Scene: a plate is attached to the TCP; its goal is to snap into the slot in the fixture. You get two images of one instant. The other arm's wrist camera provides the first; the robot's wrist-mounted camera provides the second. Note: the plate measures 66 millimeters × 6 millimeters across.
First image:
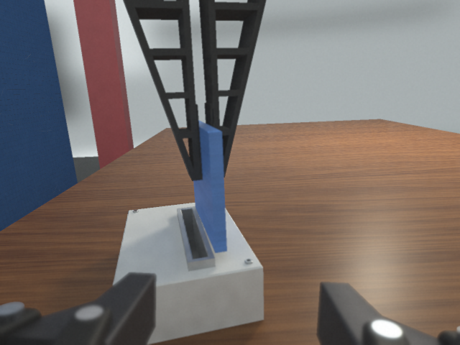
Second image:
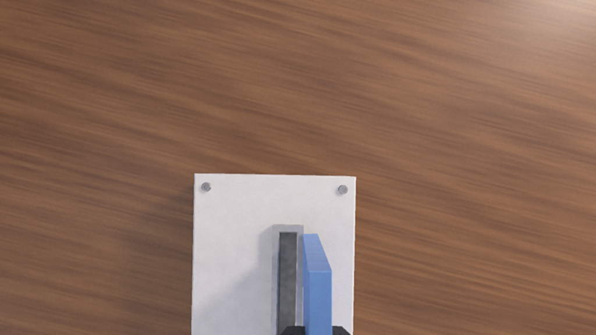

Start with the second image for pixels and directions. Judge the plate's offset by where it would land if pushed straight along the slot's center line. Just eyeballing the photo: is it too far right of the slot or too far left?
It's too far right.

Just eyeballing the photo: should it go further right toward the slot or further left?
It should go further left.

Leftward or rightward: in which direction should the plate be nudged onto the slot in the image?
Leftward
